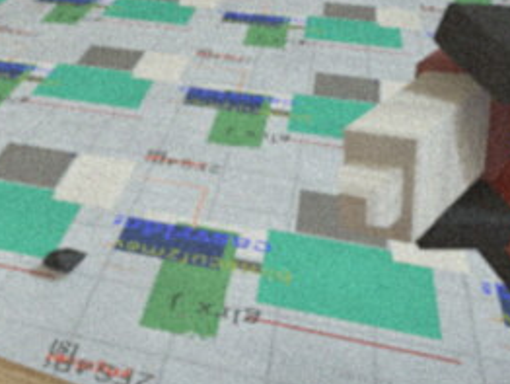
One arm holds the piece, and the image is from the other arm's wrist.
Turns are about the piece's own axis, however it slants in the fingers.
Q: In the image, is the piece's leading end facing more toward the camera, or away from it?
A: toward
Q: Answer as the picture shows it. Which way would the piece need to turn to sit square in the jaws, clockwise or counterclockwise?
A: clockwise
